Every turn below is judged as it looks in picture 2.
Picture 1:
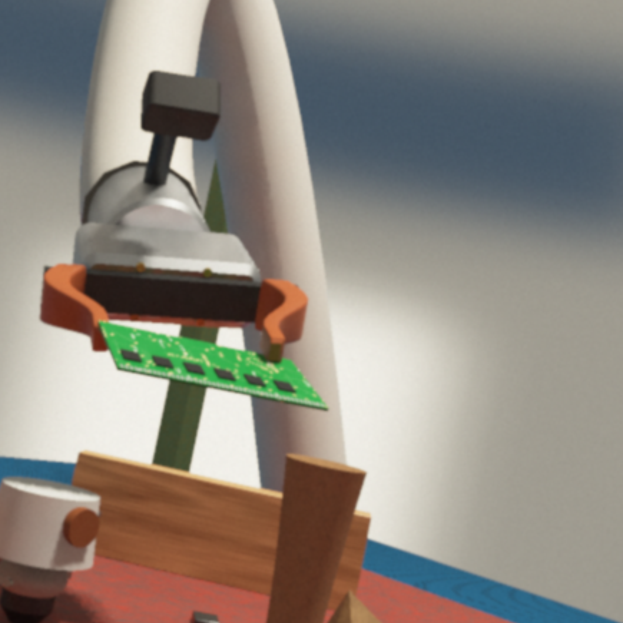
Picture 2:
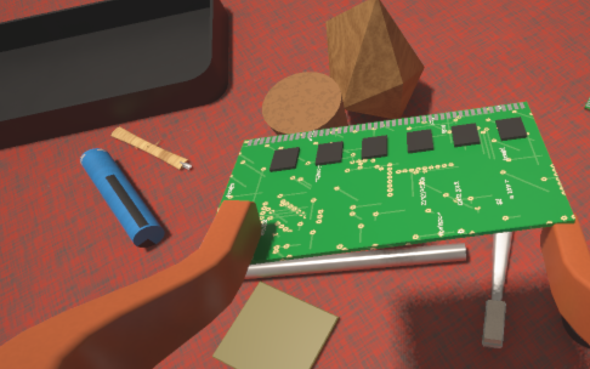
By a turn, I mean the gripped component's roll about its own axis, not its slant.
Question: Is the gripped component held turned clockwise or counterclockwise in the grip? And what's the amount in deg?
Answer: 9.6 degrees counterclockwise
